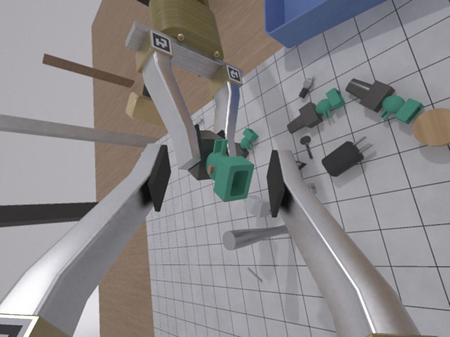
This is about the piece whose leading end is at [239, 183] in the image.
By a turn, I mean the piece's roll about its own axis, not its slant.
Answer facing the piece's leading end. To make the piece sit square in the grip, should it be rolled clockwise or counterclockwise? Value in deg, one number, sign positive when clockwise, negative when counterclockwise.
11

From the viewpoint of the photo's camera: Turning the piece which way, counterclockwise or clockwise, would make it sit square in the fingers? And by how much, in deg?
11° clockwise

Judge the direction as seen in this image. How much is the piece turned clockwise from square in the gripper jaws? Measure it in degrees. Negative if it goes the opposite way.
-11

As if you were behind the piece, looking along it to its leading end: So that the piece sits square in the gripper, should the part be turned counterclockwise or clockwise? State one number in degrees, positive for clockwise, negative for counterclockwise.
-11
